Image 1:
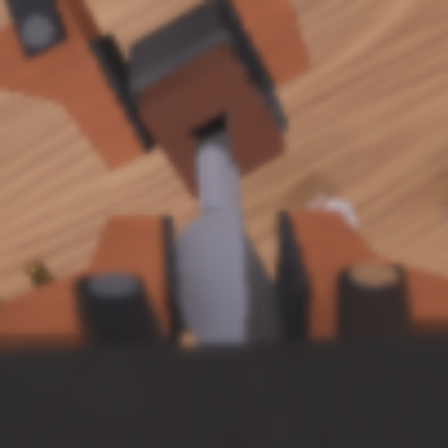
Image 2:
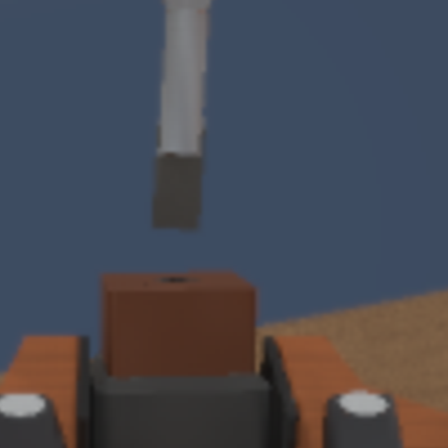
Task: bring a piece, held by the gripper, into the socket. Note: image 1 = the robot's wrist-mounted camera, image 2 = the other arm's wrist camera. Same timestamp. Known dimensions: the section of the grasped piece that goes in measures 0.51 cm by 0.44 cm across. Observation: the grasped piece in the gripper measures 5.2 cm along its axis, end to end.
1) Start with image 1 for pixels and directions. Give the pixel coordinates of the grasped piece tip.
[215, 145]
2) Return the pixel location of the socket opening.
[213, 132]
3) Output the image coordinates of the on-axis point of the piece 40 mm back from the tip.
[231, 306]
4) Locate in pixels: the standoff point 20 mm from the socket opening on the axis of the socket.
[224, 186]
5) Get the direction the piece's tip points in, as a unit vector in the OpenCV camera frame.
[0.01, -0.40, 0.92]
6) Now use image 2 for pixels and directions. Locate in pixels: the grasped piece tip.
[175, 229]
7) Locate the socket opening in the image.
[174, 280]
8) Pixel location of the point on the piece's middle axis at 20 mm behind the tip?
[185, 45]
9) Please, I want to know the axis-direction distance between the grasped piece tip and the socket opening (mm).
5.6 mm
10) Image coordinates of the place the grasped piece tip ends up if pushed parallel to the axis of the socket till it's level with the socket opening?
[175, 280]
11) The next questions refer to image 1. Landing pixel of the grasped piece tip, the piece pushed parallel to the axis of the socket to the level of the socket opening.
[213, 131]
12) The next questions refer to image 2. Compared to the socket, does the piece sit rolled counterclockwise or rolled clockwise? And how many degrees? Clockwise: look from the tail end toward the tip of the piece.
Hard to tell from this view: somewhere between 15 deg clockwise and 16 deg counterclockwise. A closer look or another angle would help.
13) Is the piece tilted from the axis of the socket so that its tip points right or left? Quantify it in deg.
Left, 4 deg
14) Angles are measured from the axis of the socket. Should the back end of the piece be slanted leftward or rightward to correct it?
It should be slanted leftward.
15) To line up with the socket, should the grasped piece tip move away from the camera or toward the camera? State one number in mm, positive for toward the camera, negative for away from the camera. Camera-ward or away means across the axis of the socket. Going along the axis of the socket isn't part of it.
-0.2
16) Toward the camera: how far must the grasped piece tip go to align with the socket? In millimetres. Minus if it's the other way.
-0.2
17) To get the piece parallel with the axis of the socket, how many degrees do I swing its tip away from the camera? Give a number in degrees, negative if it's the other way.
+4
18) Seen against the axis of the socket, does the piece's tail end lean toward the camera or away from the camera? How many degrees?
Away, 4 deg
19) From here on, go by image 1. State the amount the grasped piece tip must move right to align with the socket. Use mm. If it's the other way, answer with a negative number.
+0.1
